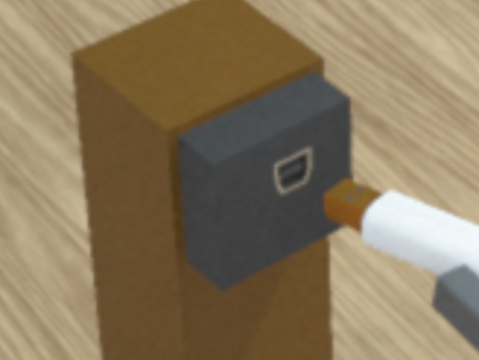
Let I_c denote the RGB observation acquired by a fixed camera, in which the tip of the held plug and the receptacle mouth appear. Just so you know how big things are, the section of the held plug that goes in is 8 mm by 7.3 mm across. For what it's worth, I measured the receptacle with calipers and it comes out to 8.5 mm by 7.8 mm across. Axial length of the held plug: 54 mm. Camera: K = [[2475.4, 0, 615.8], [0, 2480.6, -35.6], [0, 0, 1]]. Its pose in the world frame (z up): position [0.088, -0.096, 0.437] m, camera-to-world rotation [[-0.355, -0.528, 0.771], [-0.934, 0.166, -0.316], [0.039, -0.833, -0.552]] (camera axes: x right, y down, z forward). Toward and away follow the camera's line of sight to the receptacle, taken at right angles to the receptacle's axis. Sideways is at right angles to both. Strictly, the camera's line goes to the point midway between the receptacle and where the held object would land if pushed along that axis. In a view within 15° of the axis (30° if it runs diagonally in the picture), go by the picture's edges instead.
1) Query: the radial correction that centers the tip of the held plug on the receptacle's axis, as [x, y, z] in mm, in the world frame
[-0.5, 1.2, 0.1]

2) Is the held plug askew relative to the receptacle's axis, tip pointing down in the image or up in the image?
down

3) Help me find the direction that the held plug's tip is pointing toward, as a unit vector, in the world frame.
[0.79, 0.62, -0.02]

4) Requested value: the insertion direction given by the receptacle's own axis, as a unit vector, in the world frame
[0.93, 0.38, 0.00]

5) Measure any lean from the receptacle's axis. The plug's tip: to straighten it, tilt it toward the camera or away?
Away, by 9°.

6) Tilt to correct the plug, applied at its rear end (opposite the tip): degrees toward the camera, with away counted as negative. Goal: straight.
9°

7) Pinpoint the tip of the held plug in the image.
[334, 199]

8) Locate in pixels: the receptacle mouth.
[293, 172]

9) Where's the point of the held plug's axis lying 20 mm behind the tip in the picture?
[407, 229]

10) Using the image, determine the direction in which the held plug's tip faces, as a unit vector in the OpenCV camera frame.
[-0.86, -0.30, 0.42]

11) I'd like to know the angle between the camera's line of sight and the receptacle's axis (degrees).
50

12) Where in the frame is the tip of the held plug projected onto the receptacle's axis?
[329, 201]

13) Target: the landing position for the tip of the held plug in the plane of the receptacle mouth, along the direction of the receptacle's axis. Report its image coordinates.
[297, 170]

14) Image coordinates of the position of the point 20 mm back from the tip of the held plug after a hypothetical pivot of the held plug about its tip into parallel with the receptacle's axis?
[390, 243]
